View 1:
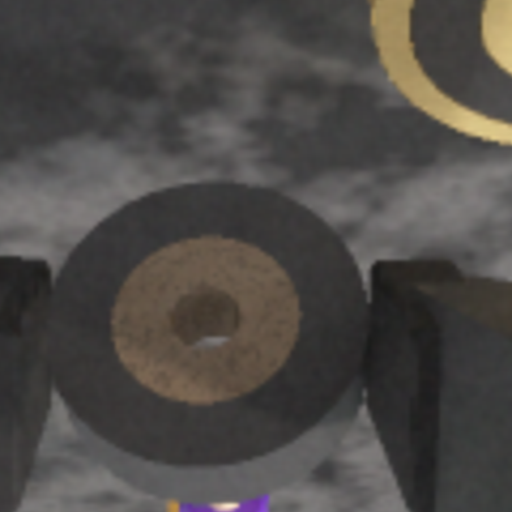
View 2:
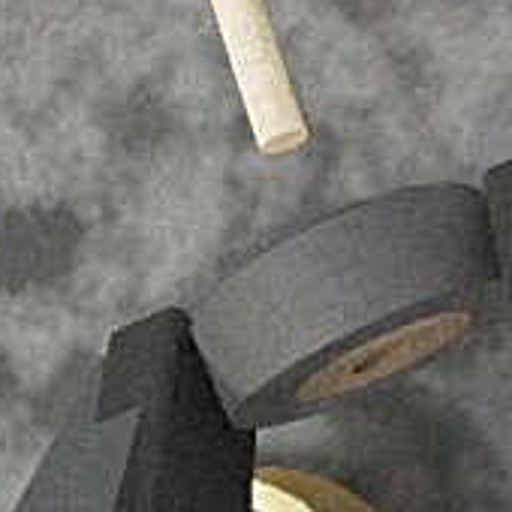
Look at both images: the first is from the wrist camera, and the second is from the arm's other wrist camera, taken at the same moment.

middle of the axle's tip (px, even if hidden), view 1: [228, 413]
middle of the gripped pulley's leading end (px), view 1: [215, 365]
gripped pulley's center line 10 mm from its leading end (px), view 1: [205, 319]
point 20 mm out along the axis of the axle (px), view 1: [234, 328]
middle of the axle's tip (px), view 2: [283, 142]
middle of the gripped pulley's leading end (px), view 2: [339, 262]
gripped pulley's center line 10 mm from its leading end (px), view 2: [381, 353]
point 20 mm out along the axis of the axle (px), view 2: [345, 322]
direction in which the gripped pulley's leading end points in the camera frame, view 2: [-0.41, -0.89, 0.20]
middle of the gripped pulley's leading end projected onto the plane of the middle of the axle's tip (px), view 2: [294, 131]
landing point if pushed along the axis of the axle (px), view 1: [212, 424]

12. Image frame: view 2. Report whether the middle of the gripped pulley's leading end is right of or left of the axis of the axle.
right

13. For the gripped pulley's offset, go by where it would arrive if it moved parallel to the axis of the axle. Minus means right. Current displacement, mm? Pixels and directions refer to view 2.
-1.3 mm

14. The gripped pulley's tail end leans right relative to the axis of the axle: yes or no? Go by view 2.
yes

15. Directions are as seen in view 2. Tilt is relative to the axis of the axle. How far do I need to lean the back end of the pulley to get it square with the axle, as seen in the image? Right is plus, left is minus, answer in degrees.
-6°

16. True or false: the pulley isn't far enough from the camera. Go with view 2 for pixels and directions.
True

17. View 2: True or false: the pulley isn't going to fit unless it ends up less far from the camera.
False

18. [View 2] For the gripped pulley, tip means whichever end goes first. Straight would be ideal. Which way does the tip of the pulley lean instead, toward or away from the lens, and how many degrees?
Away from the lens, 2°

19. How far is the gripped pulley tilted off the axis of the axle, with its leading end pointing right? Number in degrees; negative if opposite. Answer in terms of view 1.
6

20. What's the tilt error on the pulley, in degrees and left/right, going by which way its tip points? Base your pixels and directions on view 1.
6° right
